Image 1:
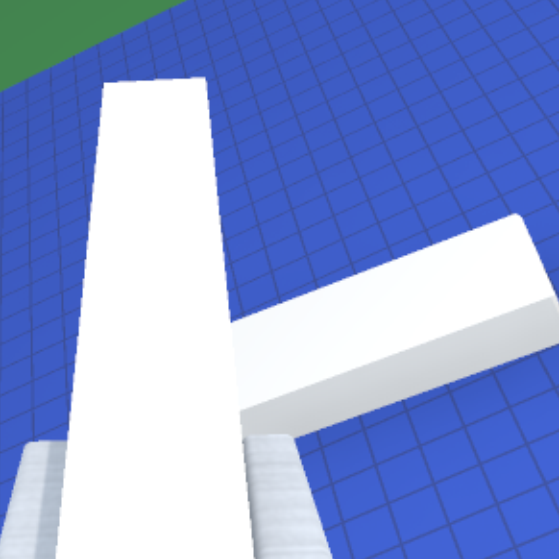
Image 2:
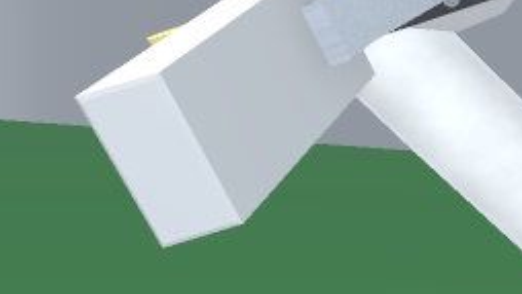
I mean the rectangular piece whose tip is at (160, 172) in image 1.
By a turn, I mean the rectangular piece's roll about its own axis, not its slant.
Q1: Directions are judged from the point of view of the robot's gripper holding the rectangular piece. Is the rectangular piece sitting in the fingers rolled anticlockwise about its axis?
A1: Yes

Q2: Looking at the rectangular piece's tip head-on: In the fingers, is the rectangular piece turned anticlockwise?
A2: No

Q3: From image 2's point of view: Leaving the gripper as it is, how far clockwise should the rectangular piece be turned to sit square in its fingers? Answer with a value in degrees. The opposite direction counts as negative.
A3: -2
